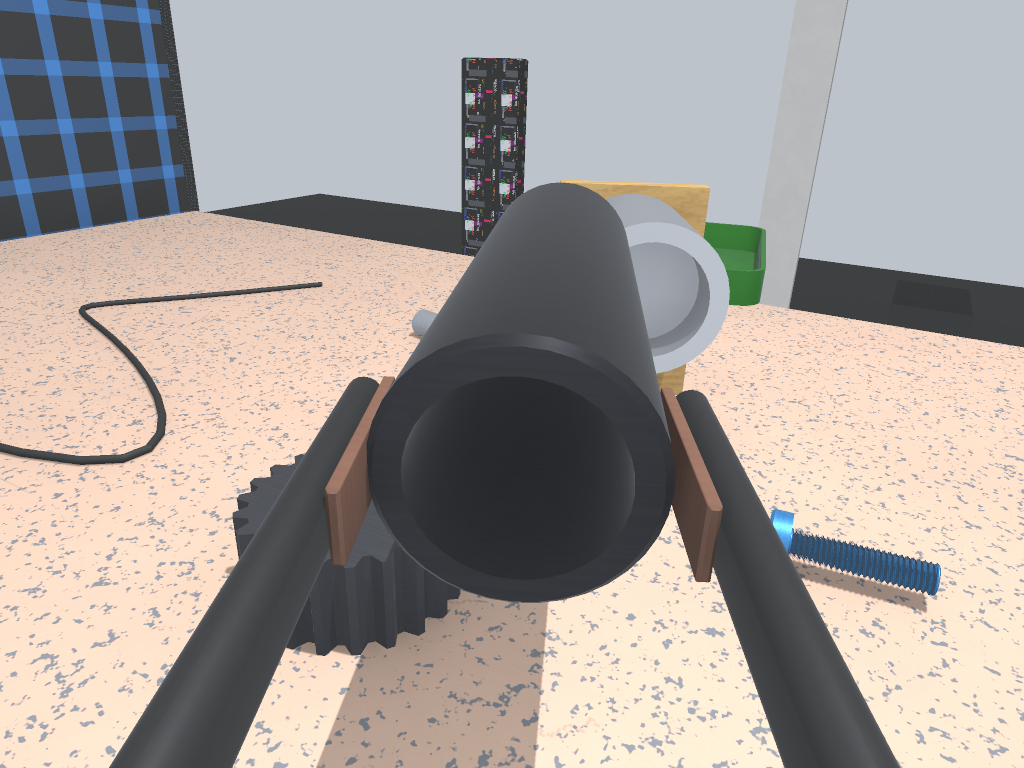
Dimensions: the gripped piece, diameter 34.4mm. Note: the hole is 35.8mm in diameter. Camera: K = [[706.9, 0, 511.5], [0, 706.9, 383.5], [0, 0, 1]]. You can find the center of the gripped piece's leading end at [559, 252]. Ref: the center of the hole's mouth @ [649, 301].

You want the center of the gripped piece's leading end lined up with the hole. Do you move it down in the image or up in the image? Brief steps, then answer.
Tip at [559, 252], hole at [649, 301]
Gap along the axis ≈ 28.3 mm
Pushed straight in, it lands at [556, 230]
Its miss has a component of 70.4 px up in the image
Scale that way ≈ 3.34 px/mm
Offset = 70.4 / 3.34 = 21.1 mm
=> Down
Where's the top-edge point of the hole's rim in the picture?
[654, 242]
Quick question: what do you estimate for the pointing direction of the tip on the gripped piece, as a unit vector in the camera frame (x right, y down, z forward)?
[0.10, -0.40, 0.91]
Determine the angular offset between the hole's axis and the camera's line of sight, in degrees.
19
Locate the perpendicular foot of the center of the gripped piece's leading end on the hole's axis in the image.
[665, 332]
